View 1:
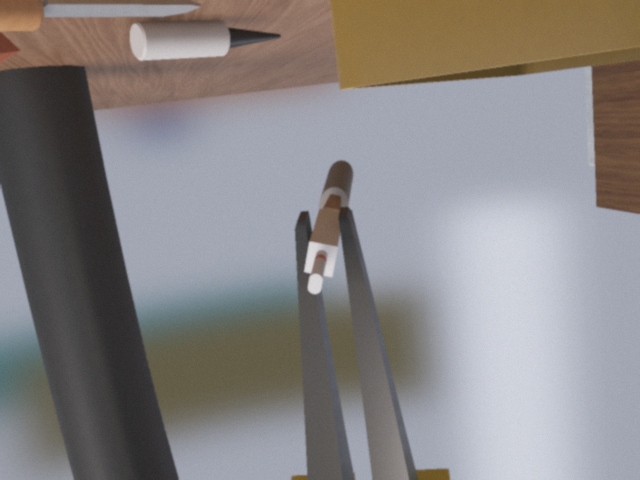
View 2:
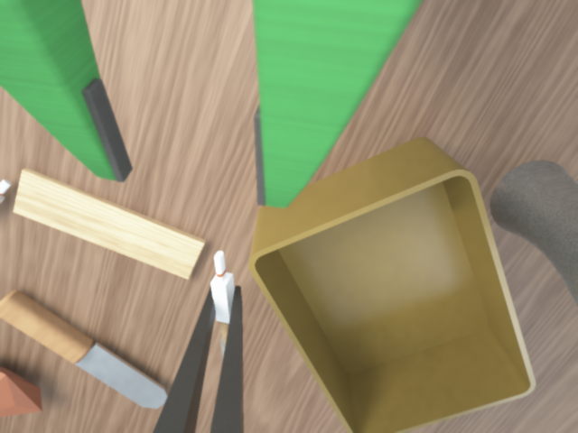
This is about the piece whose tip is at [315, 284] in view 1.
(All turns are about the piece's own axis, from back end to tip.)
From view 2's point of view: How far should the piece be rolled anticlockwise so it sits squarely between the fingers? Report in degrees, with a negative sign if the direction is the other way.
17

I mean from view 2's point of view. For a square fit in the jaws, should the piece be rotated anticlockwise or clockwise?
Anticlockwise

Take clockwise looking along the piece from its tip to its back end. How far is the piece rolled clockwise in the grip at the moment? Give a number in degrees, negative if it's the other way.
17

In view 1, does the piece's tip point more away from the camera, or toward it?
Toward

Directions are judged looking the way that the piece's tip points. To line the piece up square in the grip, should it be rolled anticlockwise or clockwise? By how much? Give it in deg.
17° clockwise
